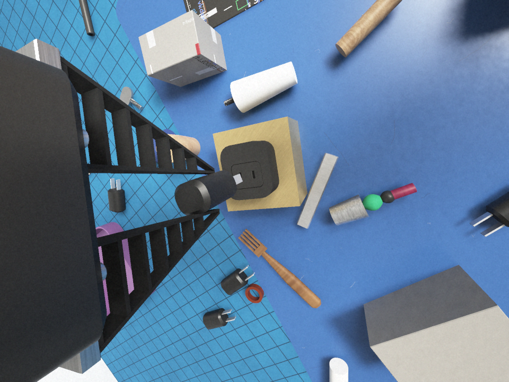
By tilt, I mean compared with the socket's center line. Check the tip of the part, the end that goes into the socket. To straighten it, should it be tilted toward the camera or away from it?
Away from it
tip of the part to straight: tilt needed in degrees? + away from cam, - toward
+2°
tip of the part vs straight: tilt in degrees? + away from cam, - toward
-2°
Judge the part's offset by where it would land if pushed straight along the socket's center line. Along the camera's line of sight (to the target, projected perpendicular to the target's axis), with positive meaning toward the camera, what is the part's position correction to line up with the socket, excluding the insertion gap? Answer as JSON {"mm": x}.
{"mm": -1.5}
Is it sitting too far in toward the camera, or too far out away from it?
Too far in toward the camera
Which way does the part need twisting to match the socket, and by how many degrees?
Clockwise, 11°
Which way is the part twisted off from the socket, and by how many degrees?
Counterclockwise, 11°
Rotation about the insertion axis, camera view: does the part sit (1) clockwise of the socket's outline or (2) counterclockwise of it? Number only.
2
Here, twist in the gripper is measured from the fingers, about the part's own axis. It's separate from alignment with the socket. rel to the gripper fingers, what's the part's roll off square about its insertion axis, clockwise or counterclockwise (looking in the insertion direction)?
counterclockwise
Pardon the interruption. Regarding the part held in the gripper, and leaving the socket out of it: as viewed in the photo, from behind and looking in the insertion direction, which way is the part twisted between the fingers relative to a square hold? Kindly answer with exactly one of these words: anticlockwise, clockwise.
anticlockwise
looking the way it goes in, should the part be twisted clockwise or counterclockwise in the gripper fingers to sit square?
clockwise
